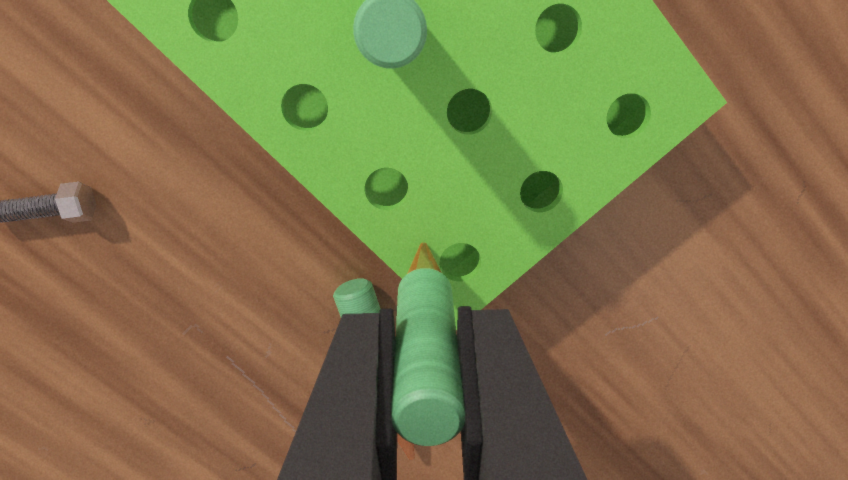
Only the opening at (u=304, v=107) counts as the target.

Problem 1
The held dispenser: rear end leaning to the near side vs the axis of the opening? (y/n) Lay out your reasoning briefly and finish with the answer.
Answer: Tip at [423, 245]
50 mm back along its center line: [427, 372]
If it were straight, that would be at [440, 351]
The difference has a component of 22.3 px to the far side
At about 5.08 px/mm, that's 22.3 / 5.08 = 4.4 mm
Its rear end leans asin(4.4 / 50) = 5° that way, so its tip points to the near side
Answer: No

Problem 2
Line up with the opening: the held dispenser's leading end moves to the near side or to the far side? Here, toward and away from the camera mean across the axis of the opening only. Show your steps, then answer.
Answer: Tip at [423, 245], opening at [304, 107]
Gap along the axis ≈ 0.2 mm
Pushed straight in, it lands at [423, 245]
Its miss has a component of 123.2 px to the far side
Scale that way ≈ 4.12 px/mm
Offset = 123.2 / 4.12 = 29.9 mm
Answer: Near side

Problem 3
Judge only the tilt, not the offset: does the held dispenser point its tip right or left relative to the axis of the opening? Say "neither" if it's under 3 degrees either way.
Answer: neither

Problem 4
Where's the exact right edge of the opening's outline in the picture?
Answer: [328, 110]

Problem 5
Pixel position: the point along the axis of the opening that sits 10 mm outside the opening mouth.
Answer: [298, 115]

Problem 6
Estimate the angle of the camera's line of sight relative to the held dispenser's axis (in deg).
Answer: 26 degrees

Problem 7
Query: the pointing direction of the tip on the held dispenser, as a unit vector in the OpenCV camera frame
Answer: [-0.01, -0.43, 0.90]

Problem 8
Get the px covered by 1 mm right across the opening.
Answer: 4.5
